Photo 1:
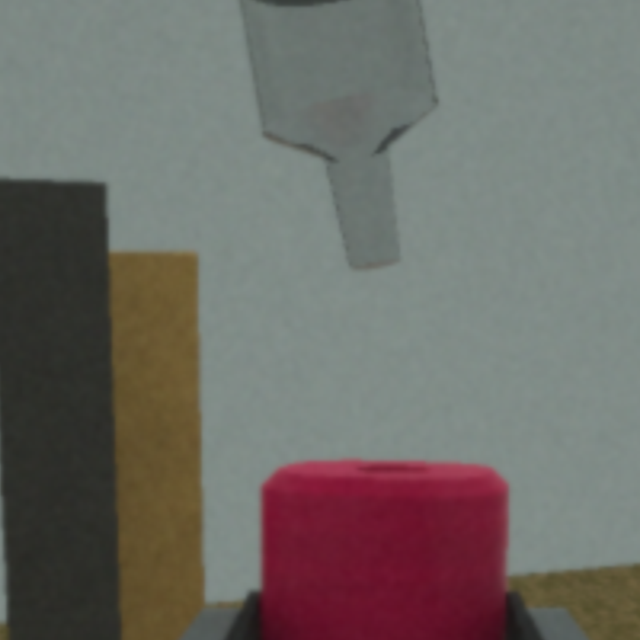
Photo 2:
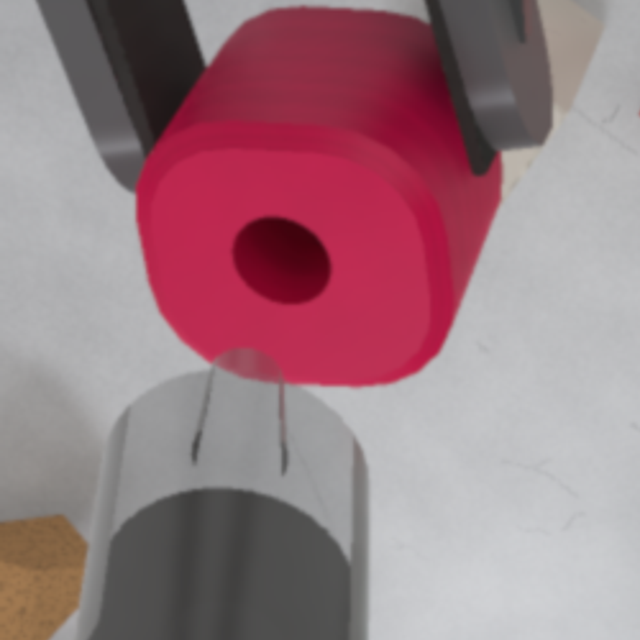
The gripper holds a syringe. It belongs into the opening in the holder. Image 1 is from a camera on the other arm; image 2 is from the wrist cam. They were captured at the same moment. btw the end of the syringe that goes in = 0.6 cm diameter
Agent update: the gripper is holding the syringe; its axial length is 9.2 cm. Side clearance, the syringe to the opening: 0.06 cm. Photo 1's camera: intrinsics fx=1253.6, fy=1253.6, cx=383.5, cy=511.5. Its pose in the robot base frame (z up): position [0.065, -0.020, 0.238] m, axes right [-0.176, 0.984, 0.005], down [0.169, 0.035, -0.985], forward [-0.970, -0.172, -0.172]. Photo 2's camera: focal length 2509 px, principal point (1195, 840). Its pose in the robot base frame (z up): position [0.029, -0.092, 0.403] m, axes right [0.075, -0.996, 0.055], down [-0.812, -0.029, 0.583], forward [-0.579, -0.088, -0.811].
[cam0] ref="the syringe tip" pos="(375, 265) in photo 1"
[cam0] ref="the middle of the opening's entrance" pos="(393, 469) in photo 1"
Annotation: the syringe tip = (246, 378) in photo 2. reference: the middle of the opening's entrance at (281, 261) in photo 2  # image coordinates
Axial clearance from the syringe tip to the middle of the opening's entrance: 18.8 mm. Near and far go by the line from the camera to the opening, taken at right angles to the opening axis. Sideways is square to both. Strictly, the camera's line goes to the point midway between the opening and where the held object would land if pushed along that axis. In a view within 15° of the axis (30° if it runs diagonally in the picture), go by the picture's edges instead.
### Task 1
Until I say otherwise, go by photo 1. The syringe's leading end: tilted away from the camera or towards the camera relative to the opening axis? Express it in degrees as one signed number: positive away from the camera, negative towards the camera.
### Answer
-3
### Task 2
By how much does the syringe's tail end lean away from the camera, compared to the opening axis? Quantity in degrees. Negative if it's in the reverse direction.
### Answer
3
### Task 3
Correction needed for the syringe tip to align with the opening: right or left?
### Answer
Right
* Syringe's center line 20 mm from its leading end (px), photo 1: (337, 45)
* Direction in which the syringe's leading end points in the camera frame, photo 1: [0.17, 0.98, 0.07]
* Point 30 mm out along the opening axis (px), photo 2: (175, 464)
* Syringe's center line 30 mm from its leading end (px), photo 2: (226, 625)
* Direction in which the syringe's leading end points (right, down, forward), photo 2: [-0.24, -0.63, 0.74]
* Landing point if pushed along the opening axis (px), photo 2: (307, 258)
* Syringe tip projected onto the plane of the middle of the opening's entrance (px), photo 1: (373, 468)
